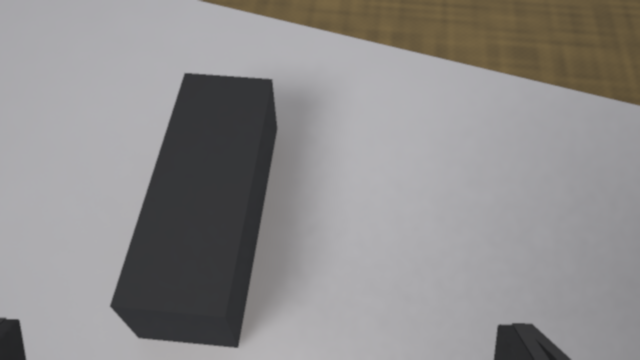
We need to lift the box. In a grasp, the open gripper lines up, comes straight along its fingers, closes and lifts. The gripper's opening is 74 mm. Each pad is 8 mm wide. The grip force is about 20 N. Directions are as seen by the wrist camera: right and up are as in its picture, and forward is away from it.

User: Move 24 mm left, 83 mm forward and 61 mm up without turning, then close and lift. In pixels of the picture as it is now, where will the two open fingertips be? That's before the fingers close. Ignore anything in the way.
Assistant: (93, 66) and (331, 68)

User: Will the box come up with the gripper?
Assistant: No.
